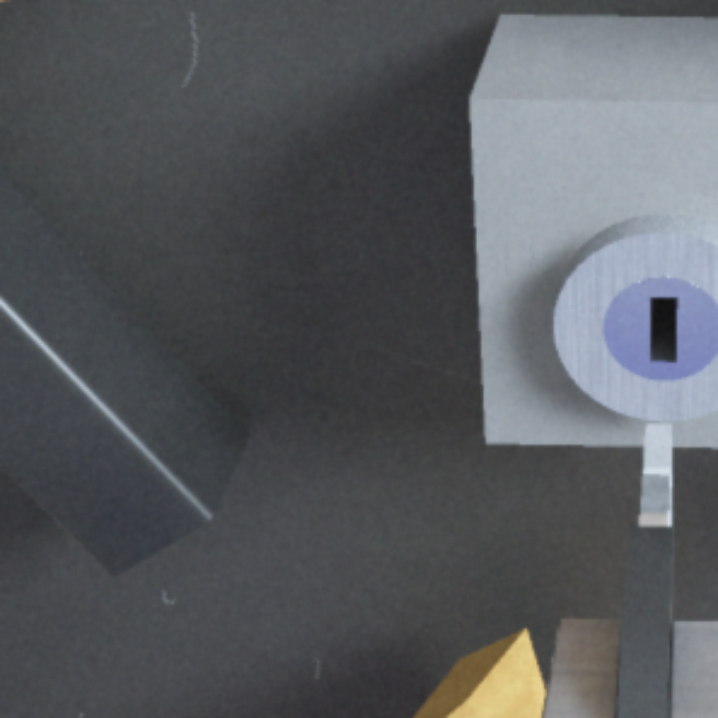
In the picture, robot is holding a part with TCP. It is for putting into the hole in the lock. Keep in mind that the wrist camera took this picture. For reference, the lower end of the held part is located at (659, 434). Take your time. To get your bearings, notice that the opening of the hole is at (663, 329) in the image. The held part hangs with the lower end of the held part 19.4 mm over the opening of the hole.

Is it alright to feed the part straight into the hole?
Yes. It's lined up and straight, so slide it straight in.
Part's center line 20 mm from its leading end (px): (653, 574)
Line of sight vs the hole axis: 34°
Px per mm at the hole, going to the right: 8.4
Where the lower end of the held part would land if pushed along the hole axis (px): (664, 329)
